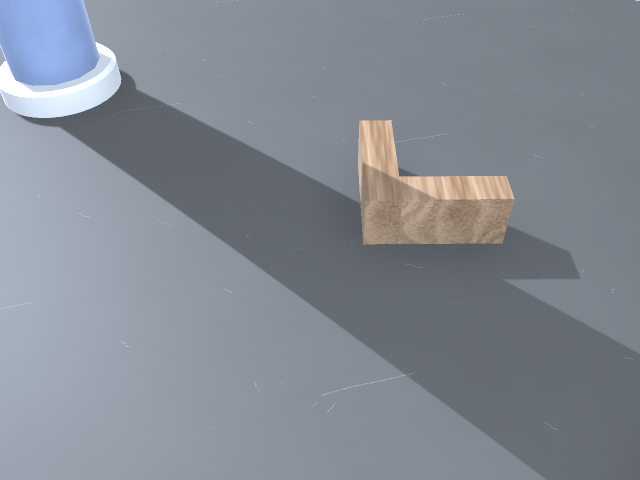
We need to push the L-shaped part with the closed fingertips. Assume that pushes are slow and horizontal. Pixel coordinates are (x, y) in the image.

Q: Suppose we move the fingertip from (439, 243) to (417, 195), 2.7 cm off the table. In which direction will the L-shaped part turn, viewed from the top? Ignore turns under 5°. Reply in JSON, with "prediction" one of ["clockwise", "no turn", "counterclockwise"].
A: {"prediction": "no turn"}
